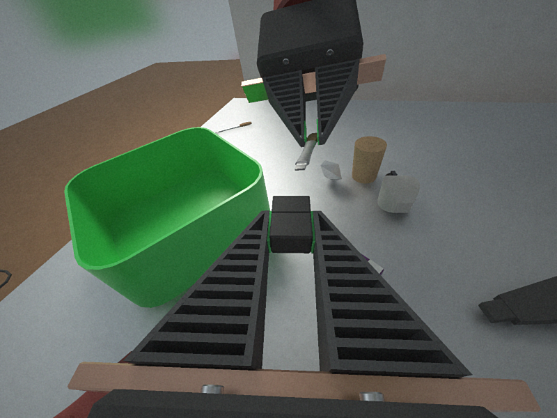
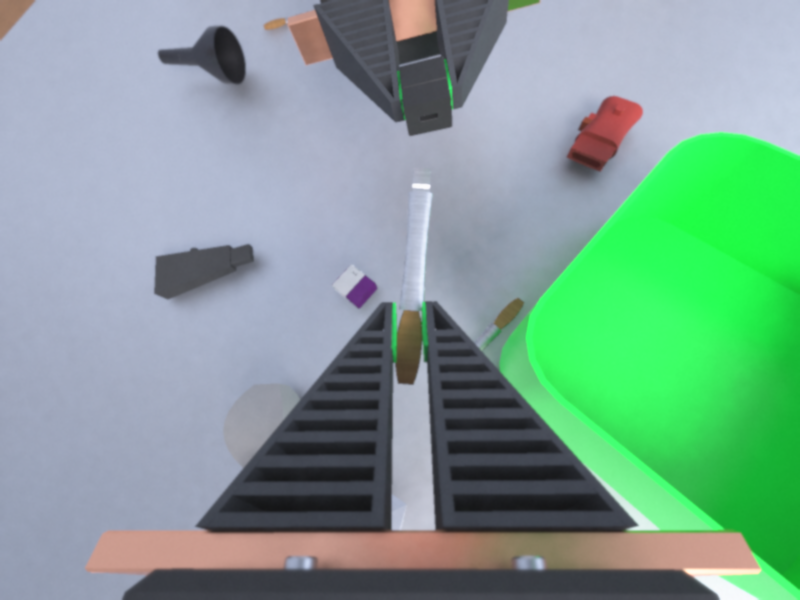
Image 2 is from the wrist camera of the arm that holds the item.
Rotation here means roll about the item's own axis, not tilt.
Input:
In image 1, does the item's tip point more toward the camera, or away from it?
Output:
Toward
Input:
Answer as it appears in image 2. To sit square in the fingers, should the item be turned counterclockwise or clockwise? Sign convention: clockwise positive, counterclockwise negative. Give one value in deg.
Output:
0
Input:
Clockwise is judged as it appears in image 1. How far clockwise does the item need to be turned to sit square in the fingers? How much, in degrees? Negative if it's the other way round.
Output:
0
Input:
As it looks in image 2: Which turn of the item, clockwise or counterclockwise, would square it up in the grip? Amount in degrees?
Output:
0°
